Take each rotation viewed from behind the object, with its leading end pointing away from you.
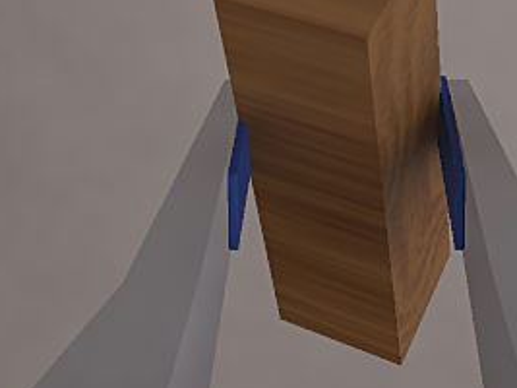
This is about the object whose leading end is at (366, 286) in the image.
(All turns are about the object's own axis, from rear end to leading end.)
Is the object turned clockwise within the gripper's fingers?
yes
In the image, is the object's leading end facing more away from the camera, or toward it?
away
